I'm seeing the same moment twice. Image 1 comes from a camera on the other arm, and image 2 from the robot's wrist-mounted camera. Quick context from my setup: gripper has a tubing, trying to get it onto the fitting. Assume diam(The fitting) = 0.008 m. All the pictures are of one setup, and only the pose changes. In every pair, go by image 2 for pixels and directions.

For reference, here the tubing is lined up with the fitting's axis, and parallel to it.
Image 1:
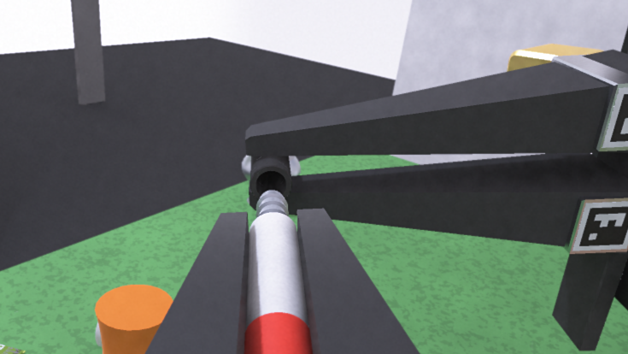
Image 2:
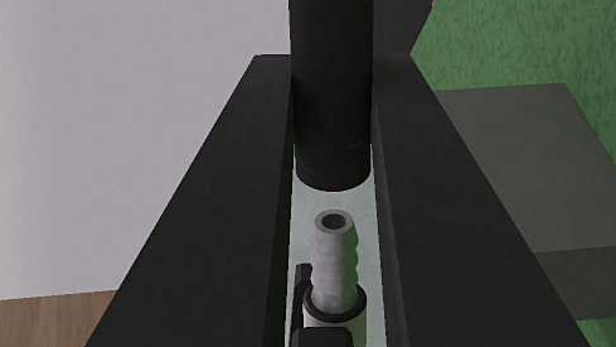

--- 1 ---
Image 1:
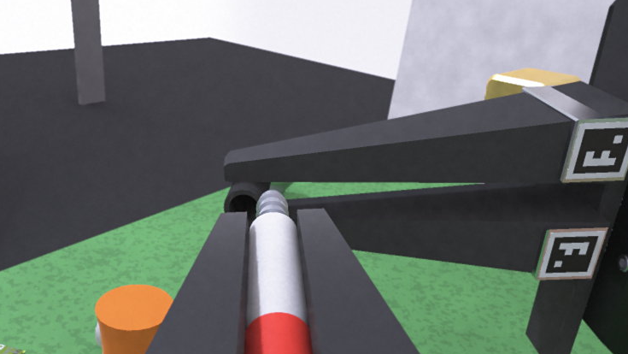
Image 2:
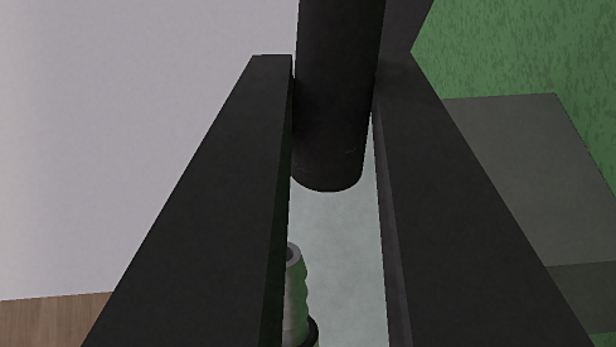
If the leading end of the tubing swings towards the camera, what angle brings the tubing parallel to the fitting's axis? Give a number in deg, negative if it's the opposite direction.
5
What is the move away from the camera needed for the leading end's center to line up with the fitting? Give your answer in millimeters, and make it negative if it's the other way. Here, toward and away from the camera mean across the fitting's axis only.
-7.5
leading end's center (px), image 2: [325, 168]
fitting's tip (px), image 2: [280, 254]
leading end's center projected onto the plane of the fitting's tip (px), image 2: [326, 221]
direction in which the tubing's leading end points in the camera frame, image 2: [-0.08, 0.81, 0.58]

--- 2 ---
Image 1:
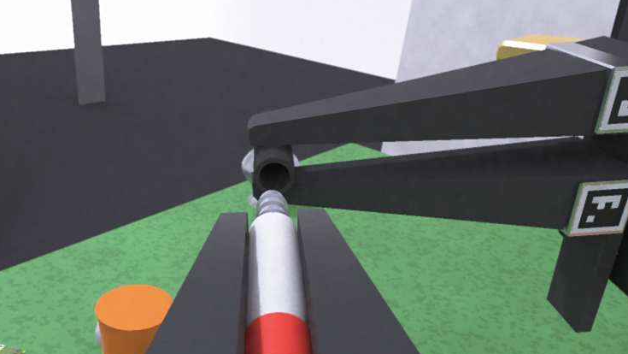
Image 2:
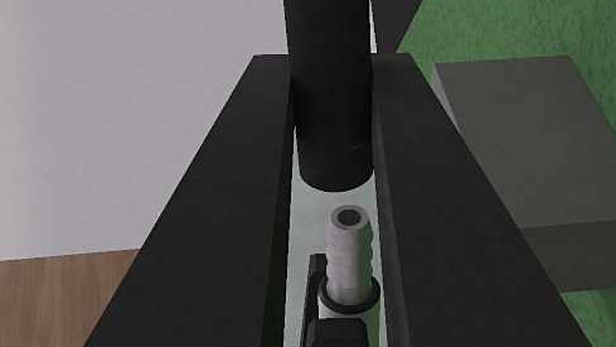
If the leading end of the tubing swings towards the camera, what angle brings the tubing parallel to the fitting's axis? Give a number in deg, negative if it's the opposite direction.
0
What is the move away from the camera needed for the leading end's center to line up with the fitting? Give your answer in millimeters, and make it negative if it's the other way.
1.0
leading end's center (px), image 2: [336, 169]
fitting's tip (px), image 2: [349, 217]
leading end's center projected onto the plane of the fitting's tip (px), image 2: [337, 221]
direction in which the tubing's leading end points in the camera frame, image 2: [0.06, 0.83, 0.55]

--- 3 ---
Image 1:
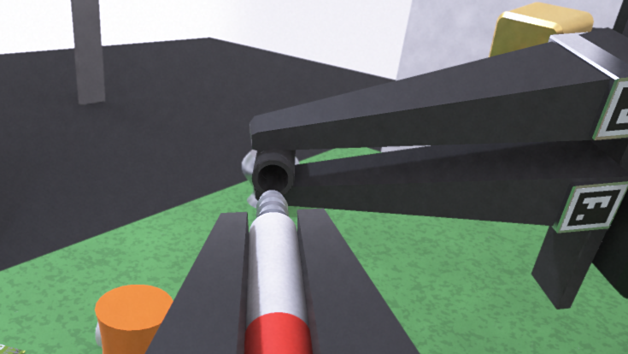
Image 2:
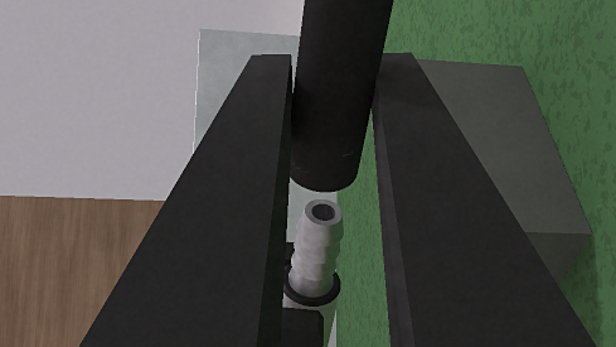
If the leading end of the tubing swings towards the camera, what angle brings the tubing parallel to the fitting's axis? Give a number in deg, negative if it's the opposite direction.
4
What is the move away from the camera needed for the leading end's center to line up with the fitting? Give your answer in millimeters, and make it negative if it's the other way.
0.8
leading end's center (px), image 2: [321, 166]
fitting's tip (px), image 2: [323, 212]
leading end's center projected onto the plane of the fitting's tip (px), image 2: [312, 213]
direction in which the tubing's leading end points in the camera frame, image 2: [-0.12, 0.76, 0.63]
